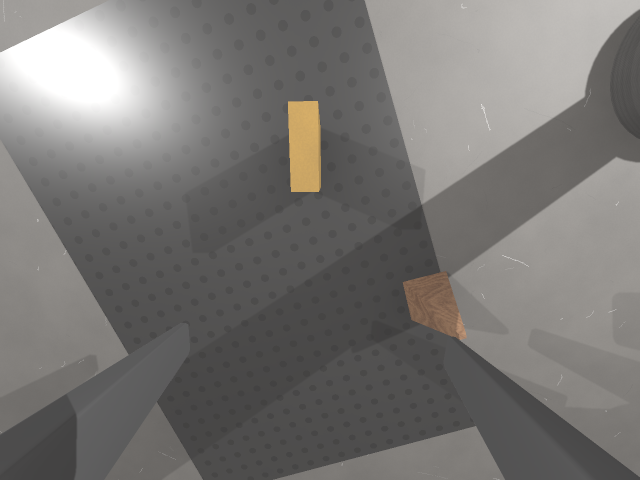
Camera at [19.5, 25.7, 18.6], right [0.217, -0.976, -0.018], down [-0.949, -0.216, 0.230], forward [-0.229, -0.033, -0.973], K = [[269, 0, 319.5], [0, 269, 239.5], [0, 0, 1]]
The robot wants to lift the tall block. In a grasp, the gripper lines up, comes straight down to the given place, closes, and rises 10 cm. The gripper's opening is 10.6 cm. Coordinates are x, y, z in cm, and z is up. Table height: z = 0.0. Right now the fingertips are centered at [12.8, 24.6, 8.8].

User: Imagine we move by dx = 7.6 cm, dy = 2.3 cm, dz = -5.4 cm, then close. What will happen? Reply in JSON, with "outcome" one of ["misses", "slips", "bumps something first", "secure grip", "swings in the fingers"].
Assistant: {"outcome": "secure grip"}

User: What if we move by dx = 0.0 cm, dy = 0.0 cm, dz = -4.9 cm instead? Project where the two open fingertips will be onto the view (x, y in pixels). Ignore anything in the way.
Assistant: [230, 288] and [409, 297]

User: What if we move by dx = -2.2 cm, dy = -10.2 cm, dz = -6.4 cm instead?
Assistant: [381, 340] and [538, 348]
